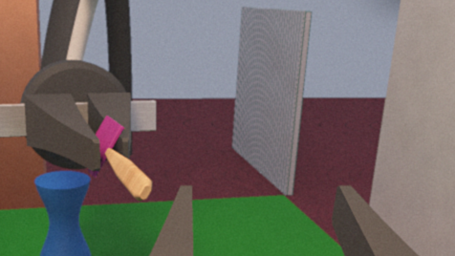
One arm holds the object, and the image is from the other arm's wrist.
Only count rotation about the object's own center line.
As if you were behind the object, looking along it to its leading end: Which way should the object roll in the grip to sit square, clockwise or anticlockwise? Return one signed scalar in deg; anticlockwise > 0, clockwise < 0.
-31.5

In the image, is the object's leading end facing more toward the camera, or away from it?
toward

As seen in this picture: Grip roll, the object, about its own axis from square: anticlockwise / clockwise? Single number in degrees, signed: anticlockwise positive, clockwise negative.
-31.5
